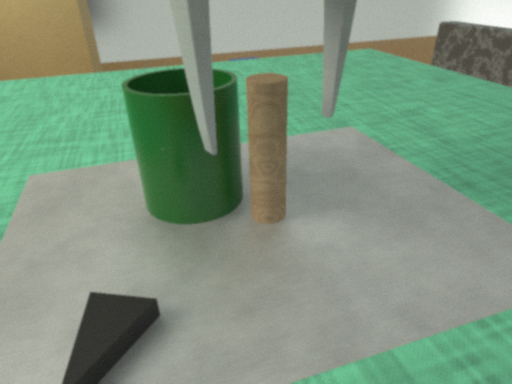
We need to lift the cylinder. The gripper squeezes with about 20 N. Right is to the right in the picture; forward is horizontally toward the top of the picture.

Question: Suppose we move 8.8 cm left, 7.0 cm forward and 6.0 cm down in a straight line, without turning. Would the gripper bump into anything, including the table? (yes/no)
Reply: yes
